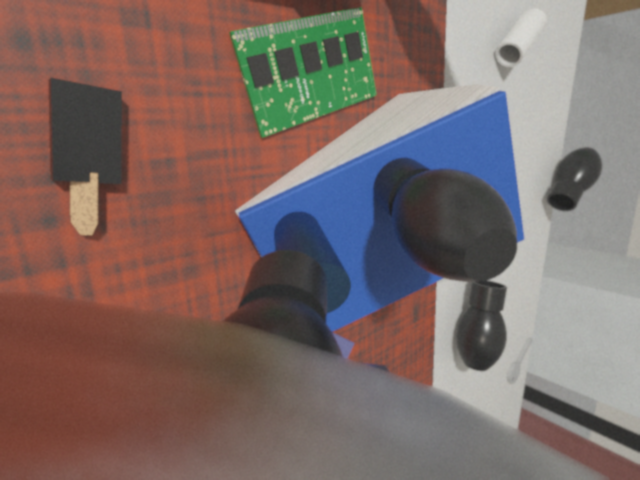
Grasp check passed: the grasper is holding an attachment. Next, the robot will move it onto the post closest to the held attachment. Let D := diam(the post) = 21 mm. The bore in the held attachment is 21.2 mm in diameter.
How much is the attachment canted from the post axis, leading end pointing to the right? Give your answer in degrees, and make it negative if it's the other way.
15.7

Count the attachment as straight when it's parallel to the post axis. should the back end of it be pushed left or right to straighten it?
right

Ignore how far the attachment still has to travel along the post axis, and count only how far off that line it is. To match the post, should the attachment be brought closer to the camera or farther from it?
Farther

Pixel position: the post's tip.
(321, 290)

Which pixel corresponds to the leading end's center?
(288, 283)

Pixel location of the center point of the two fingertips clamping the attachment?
(265, 403)

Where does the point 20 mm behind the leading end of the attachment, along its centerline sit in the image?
(280, 326)

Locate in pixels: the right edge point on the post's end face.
(350, 279)

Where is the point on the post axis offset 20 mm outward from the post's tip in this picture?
(337, 327)

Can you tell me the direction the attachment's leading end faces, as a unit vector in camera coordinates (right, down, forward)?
[0.04, -0.50, 0.87]

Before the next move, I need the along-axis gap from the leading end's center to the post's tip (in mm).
3.6 mm

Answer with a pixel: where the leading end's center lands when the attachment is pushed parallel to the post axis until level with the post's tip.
(286, 277)
